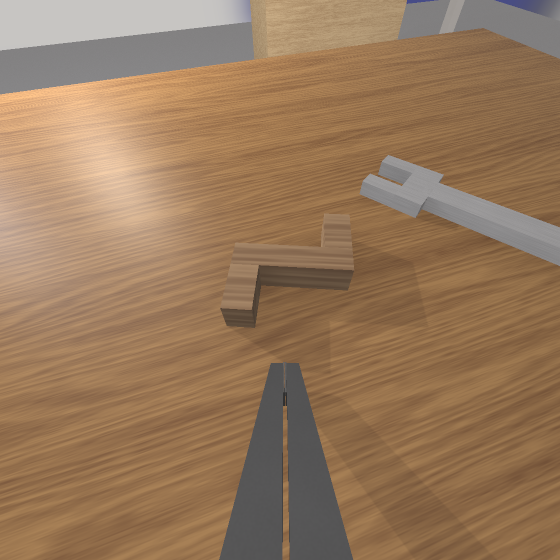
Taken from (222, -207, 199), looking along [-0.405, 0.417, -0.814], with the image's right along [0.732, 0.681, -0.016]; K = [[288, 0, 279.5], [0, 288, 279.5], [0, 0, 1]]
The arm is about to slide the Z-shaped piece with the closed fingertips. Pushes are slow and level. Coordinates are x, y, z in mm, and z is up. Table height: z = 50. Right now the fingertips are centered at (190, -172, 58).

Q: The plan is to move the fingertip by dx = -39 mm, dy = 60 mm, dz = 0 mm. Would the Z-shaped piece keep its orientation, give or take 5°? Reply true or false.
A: false

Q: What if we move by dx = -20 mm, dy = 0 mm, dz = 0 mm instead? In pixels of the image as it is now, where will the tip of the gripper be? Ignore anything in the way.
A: (256, 342)
